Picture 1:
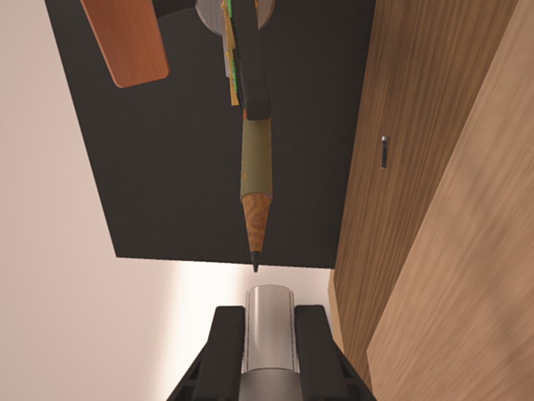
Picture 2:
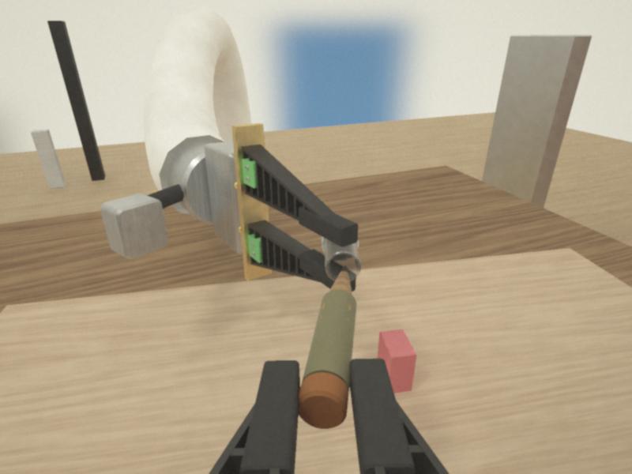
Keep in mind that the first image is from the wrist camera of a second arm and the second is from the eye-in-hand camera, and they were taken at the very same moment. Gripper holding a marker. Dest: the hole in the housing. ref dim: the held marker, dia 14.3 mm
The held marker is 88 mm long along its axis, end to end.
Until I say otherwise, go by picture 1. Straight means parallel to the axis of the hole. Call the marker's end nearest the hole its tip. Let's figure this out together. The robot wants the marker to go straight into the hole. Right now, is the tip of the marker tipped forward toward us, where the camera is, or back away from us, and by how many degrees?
Back away from us, 8 degrees.
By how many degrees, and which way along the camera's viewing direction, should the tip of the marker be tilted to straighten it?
8° toward the camera
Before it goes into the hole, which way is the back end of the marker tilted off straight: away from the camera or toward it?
The back end is tilted 8° toward the camera.
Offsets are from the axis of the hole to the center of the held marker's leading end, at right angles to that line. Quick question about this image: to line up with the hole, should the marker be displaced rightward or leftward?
It should be displaced rightward.
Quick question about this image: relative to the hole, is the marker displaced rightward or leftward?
It's displaced leftward.
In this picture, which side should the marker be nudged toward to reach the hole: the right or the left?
It should be nudged toward the right.
